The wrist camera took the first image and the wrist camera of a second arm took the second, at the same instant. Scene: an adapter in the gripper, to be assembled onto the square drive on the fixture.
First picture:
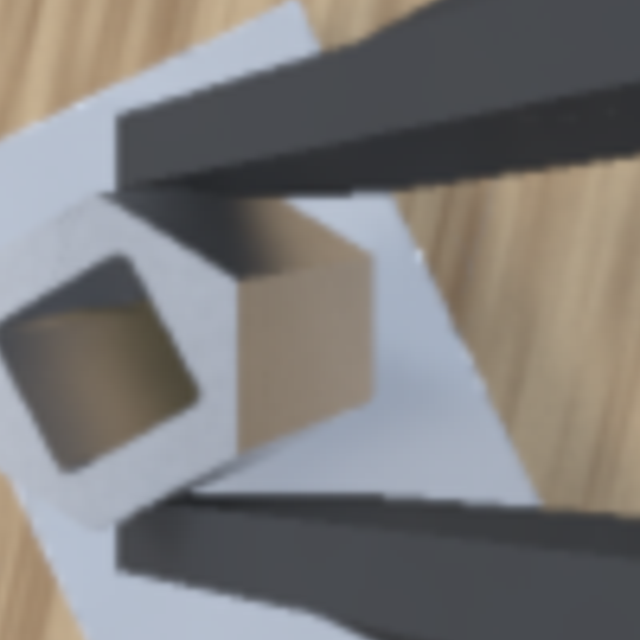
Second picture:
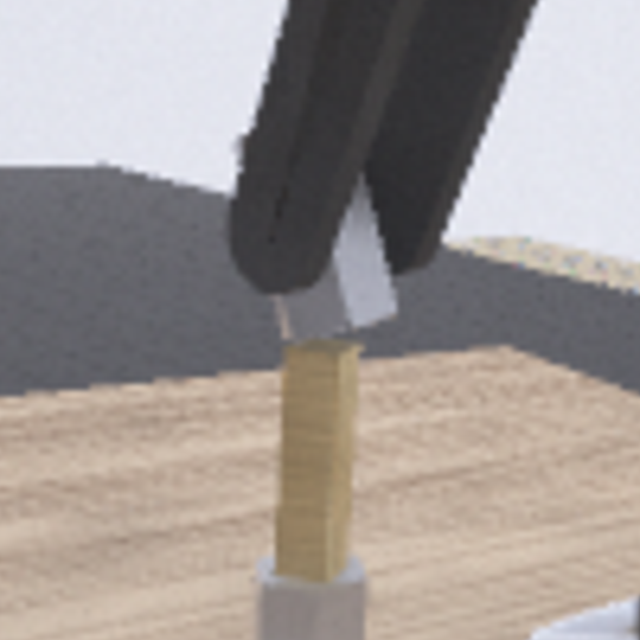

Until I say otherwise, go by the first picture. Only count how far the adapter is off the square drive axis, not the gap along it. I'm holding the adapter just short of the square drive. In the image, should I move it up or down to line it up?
down

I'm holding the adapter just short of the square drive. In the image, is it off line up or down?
up

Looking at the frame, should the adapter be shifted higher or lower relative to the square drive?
Lower

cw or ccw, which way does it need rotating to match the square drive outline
cw

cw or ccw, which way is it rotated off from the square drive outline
ccw

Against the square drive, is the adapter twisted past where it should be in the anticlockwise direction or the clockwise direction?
anticlockwise

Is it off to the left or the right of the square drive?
right

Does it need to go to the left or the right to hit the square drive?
left

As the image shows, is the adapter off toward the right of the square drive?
Yes

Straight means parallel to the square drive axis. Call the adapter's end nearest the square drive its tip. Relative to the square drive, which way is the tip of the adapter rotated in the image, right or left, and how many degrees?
Right, 18 degrees

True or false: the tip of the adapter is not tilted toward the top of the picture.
False

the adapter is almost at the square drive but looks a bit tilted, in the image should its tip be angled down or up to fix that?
its tip should be angled down.
